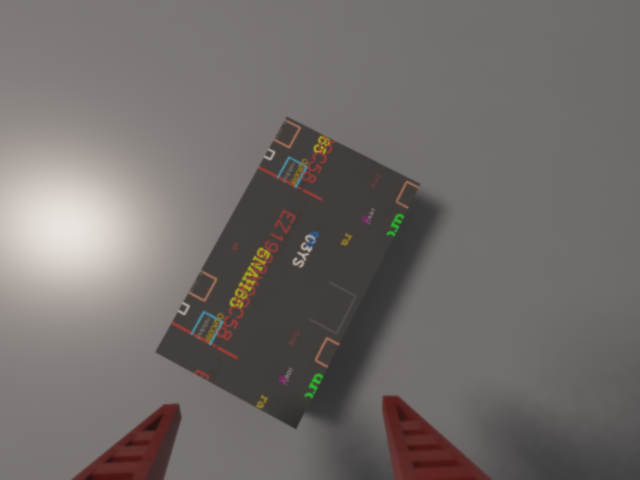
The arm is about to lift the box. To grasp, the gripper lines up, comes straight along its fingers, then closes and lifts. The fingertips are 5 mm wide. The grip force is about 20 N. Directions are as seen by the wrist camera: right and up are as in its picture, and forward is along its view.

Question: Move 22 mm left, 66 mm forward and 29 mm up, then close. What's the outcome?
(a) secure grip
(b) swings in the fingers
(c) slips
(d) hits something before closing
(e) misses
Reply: d

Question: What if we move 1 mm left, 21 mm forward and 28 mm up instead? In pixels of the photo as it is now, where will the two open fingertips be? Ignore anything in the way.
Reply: (198, 291) and (369, 285)

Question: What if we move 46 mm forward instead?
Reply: (220, 361) and (364, 356)

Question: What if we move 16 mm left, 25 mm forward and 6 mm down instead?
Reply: (154, 399) and (320, 393)

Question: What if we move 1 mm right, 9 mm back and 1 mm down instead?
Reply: (174, 430) and (392, 421)
